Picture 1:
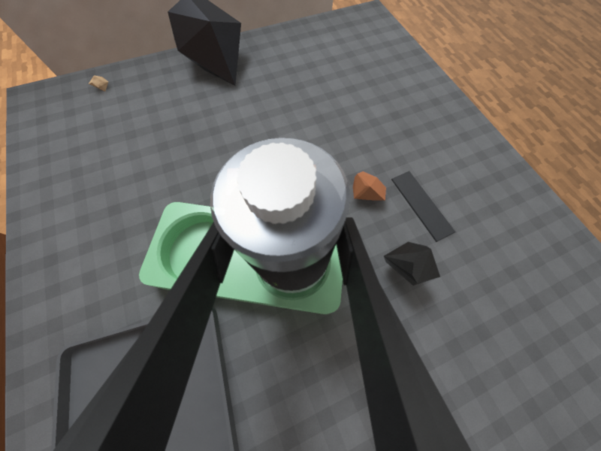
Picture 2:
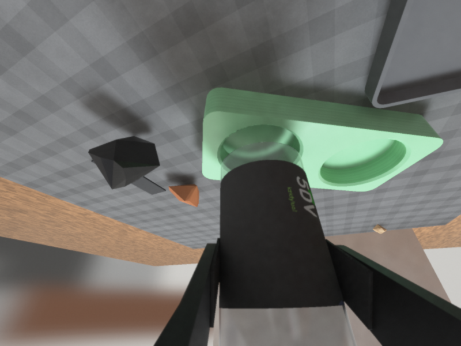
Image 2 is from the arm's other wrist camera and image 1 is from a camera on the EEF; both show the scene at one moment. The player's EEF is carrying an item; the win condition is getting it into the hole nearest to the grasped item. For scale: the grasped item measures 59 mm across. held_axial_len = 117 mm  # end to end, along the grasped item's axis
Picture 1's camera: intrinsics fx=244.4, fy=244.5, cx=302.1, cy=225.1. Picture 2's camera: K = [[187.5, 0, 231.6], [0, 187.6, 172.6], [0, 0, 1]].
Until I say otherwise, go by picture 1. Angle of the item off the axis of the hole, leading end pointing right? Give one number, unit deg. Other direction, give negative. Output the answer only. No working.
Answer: 2

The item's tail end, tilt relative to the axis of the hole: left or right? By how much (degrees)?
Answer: left, 2°

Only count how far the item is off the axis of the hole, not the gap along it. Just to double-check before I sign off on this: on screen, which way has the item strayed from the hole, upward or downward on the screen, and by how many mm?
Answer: Upward, 1.8 mm

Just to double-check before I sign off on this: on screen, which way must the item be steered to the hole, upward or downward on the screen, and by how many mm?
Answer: Downward, 1.8 mm
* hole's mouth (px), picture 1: (292, 260)
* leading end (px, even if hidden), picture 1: (292, 255)
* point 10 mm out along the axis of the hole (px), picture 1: (292, 257)
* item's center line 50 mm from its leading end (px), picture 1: (288, 235)
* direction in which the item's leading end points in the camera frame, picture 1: [0.01, 0.37, 0.93]
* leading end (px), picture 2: (260, 167)
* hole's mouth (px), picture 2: (259, 156)
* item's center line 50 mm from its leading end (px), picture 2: (269, 235)
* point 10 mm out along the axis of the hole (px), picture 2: (260, 167)
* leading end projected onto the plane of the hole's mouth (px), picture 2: (259, 158)
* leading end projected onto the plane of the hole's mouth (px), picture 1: (292, 258)
